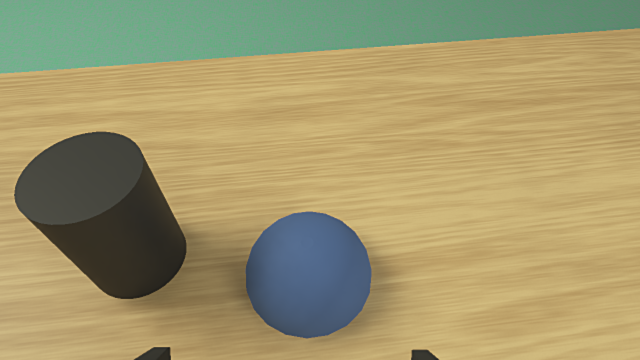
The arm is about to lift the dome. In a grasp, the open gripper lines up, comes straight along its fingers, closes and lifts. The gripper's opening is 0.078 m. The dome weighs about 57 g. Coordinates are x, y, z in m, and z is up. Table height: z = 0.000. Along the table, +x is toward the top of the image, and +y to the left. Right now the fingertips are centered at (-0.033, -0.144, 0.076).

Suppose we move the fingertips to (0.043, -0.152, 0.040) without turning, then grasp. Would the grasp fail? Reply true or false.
true

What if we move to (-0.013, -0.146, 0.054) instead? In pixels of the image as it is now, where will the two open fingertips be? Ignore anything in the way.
(204, 316) and (399, 318)

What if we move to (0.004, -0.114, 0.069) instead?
(121, 261) and (318, 262)

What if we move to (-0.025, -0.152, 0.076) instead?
(198, 329) and (430, 331)

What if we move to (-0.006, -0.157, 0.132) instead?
(179, 181) and (482, 183)

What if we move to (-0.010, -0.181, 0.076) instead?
(288, 287) and (505, 289)

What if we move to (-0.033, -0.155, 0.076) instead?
(204, 353) and (445, 356)

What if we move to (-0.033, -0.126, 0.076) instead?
(115, 353) and (355, 356)
